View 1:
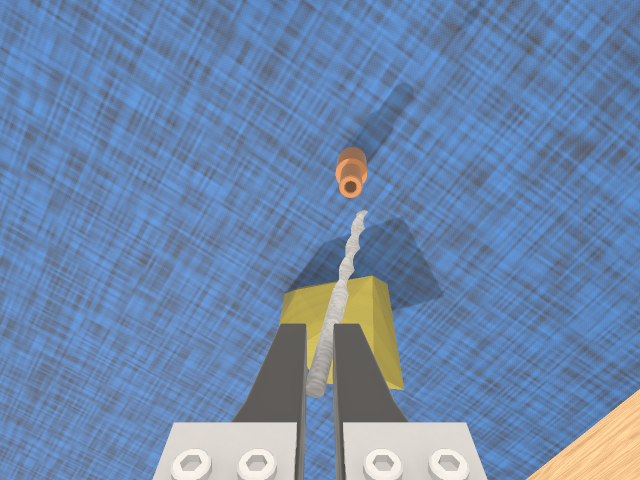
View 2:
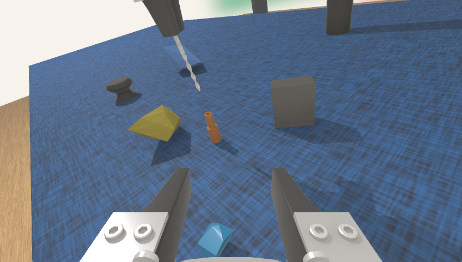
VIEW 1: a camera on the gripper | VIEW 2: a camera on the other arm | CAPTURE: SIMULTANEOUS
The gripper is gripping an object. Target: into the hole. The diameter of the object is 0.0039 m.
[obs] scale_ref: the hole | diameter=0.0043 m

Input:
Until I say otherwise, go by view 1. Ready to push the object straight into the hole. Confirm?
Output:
Not yet. Swing the object's tail end 8 degrees right and 11 degrees toward the camera, pivoting on its leading end. Shift the object 4 mm left and 1 mm away from the camera. Then guide it straight in.
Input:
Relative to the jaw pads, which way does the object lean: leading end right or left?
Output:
right
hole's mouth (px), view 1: [350, 187]
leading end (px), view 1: [361, 213]
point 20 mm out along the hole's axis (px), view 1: [349, 206]
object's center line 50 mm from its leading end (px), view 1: [329, 335]
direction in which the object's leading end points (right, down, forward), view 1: [0.21, -0.57, 0.79]
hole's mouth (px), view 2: [207, 113]
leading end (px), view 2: [199, 90]
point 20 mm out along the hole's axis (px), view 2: [202, 97]
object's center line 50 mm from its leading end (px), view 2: [176, 38]
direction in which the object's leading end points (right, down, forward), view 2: [0.36, 0.85, 0.38]
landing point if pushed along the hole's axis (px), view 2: [207, 115]
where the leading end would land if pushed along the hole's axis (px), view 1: [361, 184]
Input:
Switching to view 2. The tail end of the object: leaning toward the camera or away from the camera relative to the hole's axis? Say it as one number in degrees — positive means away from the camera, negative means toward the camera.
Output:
13
